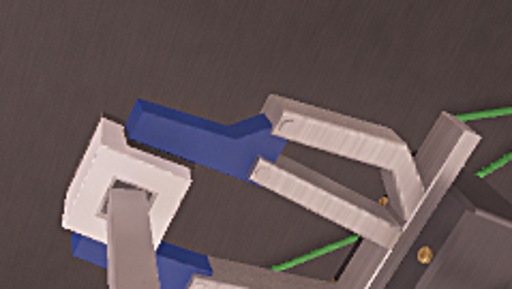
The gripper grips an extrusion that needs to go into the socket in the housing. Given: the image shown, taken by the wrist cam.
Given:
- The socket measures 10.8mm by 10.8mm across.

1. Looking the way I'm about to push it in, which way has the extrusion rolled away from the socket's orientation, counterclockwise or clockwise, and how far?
Counterclockwise, 18°.
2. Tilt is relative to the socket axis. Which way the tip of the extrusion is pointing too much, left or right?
It points too much to the left.
